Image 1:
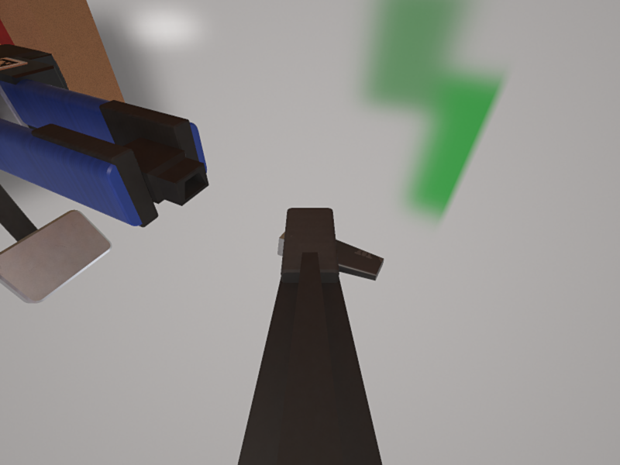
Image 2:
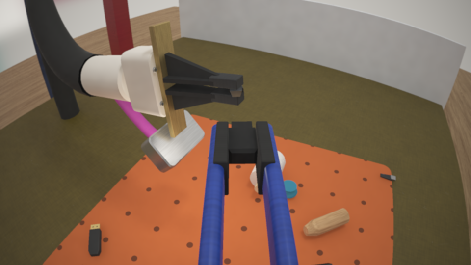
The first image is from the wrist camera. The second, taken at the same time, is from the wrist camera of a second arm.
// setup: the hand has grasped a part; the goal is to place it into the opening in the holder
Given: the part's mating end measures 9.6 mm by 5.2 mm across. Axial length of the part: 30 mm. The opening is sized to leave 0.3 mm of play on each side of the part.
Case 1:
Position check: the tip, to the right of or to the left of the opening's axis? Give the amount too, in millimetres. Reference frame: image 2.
2.8 mm left
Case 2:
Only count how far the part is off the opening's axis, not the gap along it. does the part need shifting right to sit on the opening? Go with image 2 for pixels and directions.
yes
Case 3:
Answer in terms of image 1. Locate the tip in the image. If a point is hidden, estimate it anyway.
[284, 238]
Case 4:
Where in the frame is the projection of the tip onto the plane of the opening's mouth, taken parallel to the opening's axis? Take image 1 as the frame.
[192, 204]
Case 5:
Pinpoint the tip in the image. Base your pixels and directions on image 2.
[236, 93]
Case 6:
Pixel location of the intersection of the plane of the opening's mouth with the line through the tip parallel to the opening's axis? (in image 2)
[237, 118]
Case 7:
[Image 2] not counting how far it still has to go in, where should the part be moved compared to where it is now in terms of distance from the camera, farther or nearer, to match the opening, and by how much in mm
farther, 6.4 mm
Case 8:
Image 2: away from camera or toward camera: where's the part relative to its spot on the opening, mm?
toward camera, 6.4 mm
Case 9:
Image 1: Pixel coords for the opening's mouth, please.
[194, 184]
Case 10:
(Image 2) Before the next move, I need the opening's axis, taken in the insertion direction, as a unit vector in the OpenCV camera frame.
[0.00, 0.58, -0.82]
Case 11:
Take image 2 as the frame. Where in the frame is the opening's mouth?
[241, 126]
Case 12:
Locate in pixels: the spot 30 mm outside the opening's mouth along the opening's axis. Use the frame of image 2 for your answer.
[240, 104]
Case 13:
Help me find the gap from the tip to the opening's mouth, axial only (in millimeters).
35.8
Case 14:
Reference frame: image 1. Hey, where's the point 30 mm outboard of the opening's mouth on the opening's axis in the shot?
[272, 211]
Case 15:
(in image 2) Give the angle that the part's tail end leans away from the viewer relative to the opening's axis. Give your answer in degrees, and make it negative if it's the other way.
4
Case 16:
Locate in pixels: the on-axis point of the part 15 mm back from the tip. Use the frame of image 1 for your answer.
[329, 253]
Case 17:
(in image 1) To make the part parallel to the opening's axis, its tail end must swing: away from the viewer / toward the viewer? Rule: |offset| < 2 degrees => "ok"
Away
